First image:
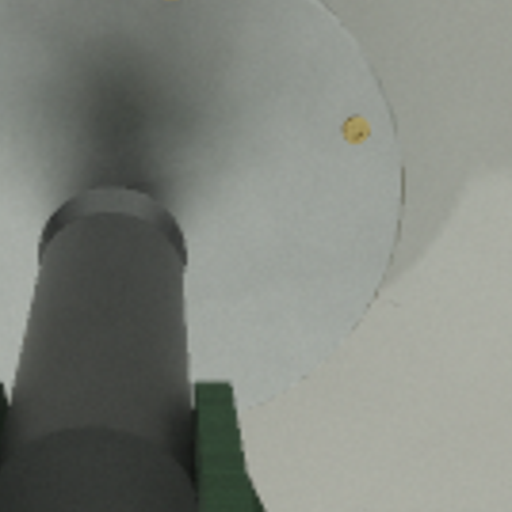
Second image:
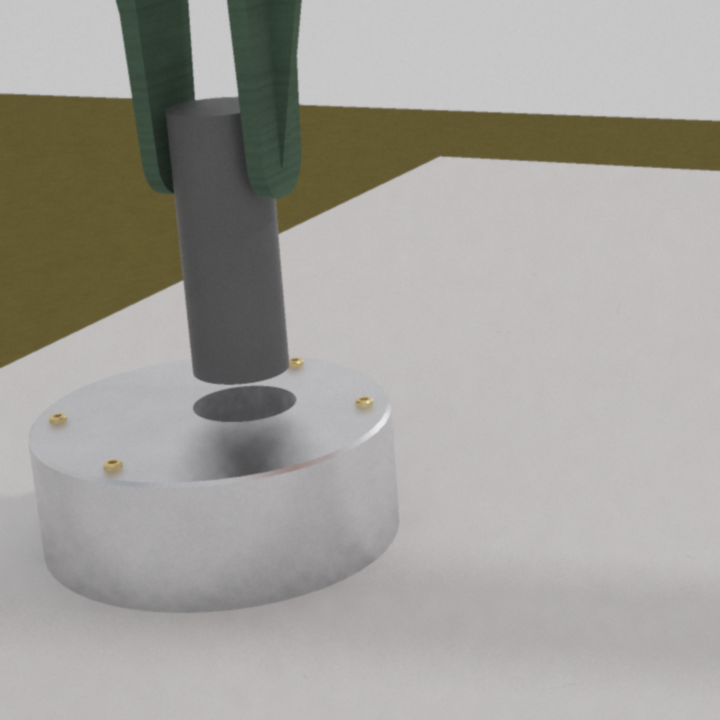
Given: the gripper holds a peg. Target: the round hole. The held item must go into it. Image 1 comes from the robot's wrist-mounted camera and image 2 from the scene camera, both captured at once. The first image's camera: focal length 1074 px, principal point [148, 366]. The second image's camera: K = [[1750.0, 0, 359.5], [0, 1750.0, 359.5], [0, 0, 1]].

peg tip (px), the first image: [110, 279]
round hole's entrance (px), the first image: [112, 257]
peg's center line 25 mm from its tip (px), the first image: [106, 341]
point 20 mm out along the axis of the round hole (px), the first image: [109, 301]
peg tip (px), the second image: [241, 368]
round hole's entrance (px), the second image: [244, 403]
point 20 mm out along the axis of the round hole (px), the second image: [238, 335]
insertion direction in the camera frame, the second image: [0.07, 0.94, 0.32]
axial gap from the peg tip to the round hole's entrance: 10 mm
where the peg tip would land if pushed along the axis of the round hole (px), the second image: [244, 403]
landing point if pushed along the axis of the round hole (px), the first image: [112, 257]
